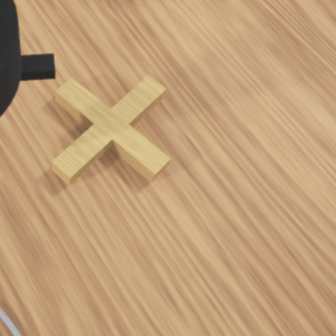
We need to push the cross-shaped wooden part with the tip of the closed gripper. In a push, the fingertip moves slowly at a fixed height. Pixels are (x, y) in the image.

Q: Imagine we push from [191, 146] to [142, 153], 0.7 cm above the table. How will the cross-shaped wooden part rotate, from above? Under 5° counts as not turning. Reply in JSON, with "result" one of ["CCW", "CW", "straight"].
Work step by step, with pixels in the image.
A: In the image, it goes mostly left.
The center of mass is at [110, 128].
The push's line passes below the center of mass.
Pushing left, below the center of mass, turns it clockwise.
Answer: {"result": "CW"}
